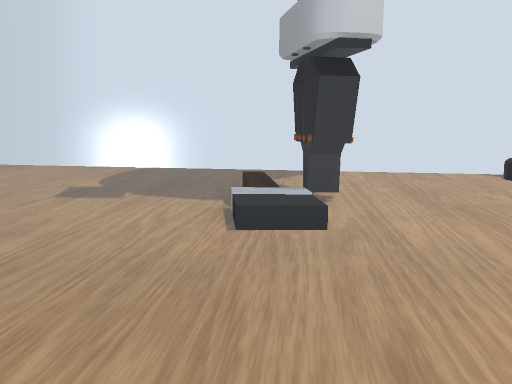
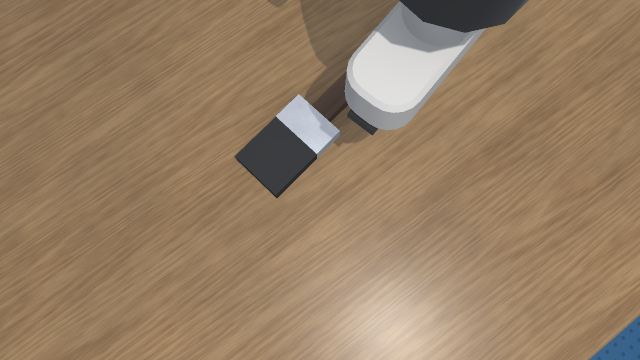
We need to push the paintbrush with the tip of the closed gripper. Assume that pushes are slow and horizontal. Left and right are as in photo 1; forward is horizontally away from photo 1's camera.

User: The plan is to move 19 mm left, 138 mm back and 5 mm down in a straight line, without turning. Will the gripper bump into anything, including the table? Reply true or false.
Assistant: true
